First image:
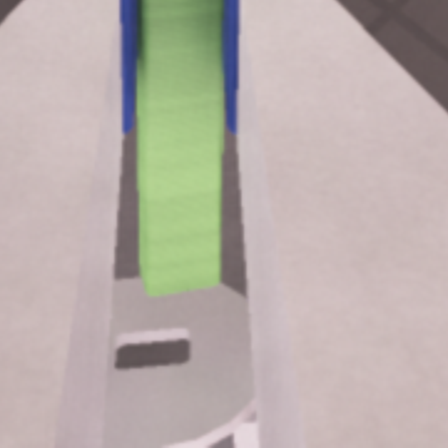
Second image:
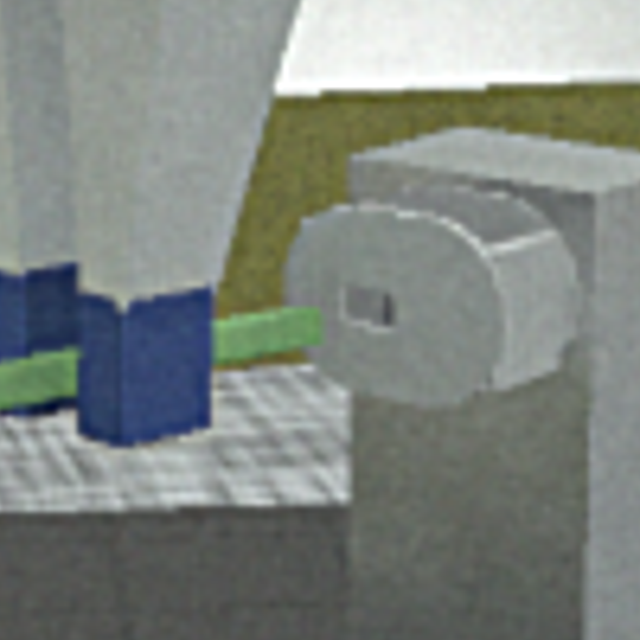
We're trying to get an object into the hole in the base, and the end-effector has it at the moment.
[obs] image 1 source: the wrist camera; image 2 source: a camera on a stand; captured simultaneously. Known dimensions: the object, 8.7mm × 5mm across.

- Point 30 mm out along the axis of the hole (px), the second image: [222, 352]

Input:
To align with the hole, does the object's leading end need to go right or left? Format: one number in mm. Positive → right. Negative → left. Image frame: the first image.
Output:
-4

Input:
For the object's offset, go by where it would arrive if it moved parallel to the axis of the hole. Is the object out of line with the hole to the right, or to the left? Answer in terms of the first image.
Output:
right
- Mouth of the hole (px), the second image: [364, 307]
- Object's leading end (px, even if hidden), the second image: [302, 326]
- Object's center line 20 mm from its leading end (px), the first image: [179, 133]

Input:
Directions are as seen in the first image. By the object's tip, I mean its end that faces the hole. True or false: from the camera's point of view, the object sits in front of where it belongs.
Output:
False

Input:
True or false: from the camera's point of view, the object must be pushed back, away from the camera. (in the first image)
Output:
False

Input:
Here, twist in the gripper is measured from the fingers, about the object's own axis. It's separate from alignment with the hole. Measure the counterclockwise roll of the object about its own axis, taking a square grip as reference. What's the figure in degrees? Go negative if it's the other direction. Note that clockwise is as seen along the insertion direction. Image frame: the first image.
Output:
13

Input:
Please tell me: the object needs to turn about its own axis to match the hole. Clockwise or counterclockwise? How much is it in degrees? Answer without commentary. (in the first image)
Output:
13 deg clockwise

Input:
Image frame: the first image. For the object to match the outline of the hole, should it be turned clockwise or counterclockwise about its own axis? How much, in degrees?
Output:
13 deg clockwise
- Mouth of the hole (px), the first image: [152, 348]
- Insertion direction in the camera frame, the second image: [0.56, -0.24, 0.79]
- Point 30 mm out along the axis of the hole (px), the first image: [118, 128]
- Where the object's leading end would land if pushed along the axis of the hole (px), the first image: [187, 334]

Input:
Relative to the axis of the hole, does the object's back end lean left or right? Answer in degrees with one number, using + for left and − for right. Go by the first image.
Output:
-6
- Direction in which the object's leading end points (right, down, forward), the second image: [0.65, -0.18, 0.74]

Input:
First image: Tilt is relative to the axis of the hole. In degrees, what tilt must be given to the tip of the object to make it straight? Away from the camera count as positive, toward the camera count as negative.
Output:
-3°

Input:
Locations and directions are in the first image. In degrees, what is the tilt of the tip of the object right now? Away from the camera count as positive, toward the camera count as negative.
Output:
+3°
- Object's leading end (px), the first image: [179, 278]
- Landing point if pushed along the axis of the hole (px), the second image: [339, 314]
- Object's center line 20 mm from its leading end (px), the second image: [192, 348]

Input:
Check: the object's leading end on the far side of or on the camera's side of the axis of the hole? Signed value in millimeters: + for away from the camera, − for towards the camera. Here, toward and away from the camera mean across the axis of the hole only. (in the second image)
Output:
4

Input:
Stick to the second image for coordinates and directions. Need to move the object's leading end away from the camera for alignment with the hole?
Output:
No
